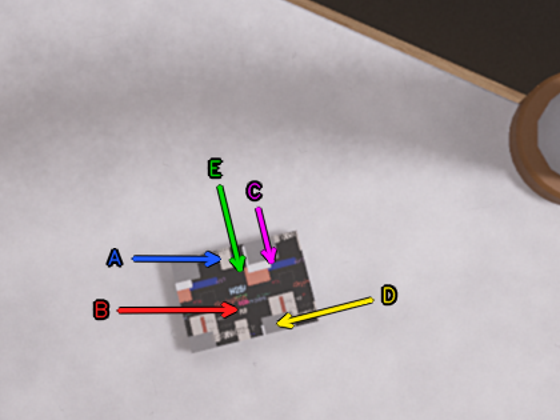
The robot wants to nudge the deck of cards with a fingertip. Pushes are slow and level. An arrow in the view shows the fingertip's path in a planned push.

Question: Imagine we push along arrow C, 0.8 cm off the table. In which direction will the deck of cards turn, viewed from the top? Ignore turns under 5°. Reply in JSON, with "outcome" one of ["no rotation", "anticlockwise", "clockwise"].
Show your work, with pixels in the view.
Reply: The push goes from (258, 209) to (271, 261).
In the view, it goes mostly down.
The center of mass is at (245, 291).
The push's line passes right of the center of mass.
Pushing down, right of the center of mass, turns it clockwise.
Answer: {"outcome": "clockwise"}
